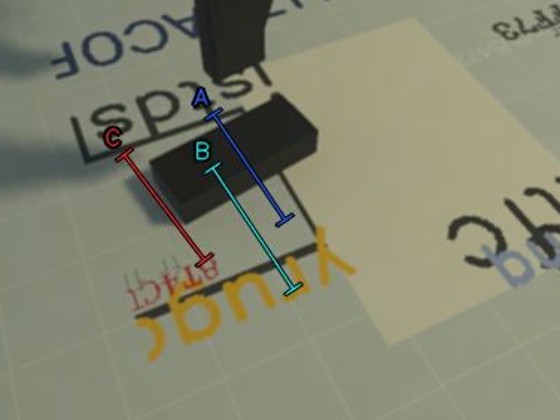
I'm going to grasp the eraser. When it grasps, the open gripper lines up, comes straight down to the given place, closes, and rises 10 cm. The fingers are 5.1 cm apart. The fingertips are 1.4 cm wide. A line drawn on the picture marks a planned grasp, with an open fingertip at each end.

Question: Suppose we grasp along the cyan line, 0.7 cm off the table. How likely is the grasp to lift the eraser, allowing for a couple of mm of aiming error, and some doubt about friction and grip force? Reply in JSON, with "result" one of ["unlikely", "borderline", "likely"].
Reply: {"result": "unlikely"}
